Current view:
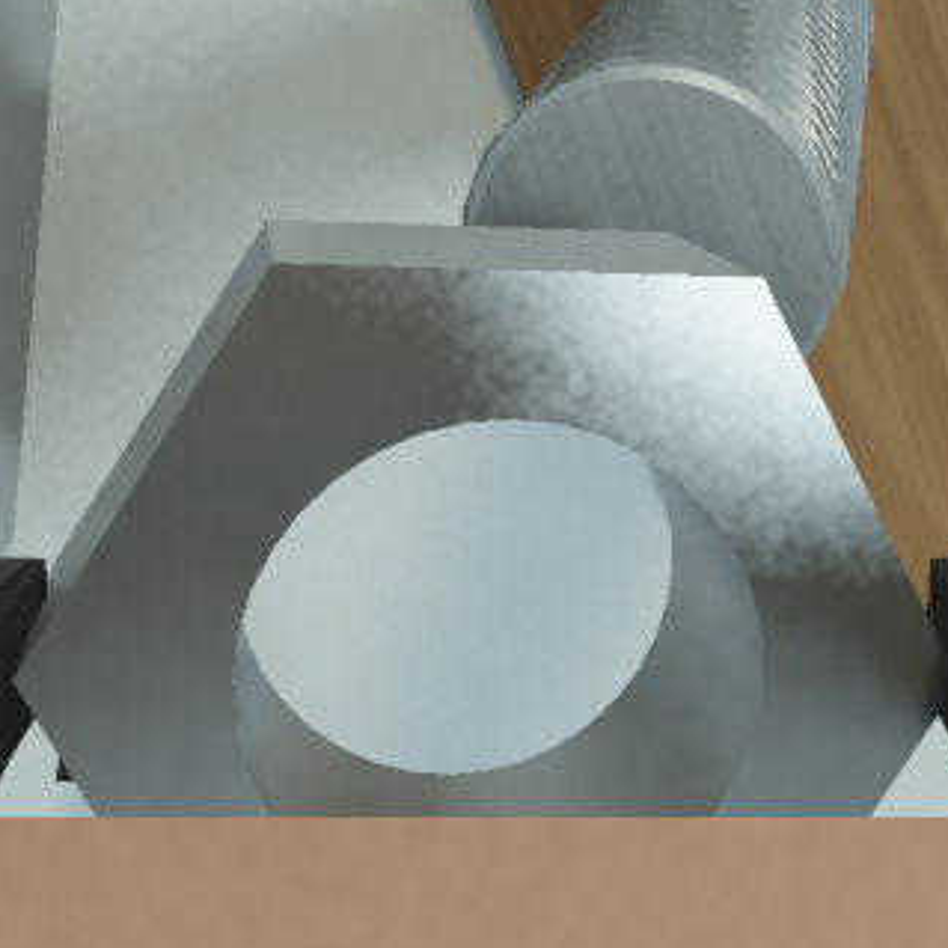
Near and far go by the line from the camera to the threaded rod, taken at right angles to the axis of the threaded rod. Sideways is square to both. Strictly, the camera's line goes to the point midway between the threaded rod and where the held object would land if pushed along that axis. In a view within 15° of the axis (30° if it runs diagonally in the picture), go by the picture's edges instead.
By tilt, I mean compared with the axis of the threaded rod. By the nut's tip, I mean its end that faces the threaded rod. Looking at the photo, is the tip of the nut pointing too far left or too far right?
It's pointing too far left.

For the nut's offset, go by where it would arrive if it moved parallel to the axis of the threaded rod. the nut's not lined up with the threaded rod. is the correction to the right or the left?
to the right

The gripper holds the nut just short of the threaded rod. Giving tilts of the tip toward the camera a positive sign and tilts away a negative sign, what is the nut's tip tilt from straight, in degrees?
-17°

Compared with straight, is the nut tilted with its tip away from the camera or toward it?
It's tilted with its tip away from the camera.

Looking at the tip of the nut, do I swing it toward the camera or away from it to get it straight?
Toward

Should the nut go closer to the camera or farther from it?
Closer

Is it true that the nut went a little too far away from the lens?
Yes

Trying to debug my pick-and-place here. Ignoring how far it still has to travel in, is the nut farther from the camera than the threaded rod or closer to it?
Farther
